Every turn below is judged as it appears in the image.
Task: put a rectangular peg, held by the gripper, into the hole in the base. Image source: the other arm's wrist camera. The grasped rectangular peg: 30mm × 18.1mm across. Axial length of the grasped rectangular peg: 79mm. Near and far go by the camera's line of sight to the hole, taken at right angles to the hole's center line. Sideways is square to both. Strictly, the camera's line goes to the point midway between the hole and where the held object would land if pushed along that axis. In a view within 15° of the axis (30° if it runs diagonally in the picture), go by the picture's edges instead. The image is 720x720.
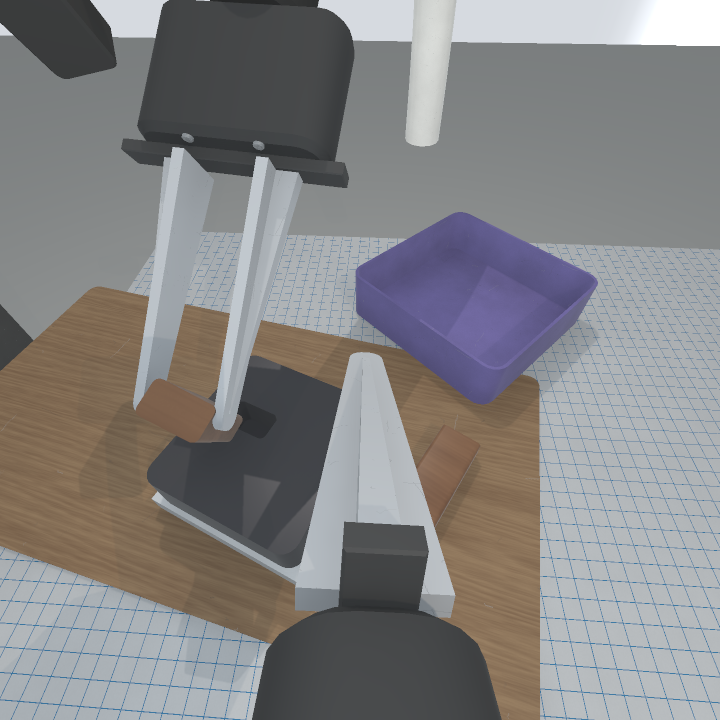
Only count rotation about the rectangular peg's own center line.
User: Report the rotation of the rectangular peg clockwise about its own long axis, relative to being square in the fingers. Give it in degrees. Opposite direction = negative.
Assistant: 15

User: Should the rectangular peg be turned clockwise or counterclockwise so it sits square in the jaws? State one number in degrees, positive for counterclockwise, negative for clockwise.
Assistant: 15
